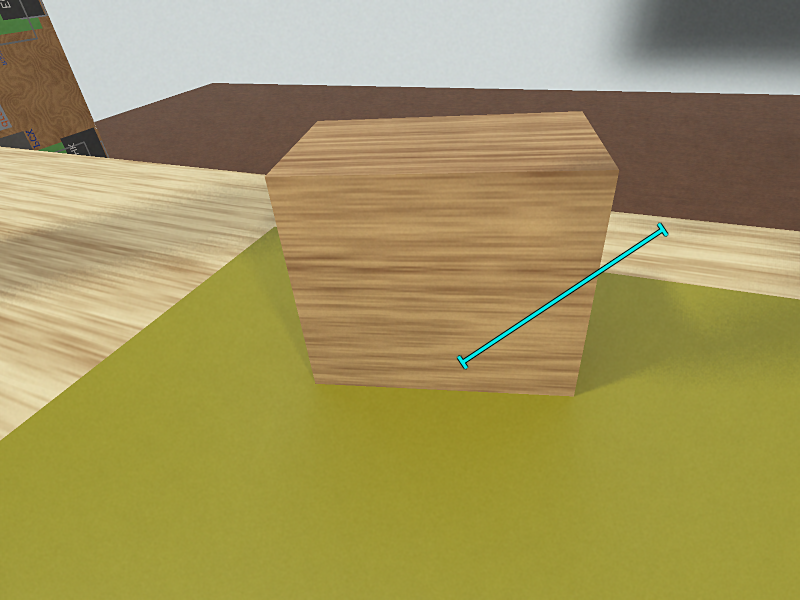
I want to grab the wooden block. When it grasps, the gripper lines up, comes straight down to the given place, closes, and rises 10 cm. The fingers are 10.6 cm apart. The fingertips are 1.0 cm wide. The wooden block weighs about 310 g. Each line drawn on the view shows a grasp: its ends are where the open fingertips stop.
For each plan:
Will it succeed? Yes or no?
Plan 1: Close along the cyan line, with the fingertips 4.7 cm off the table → No
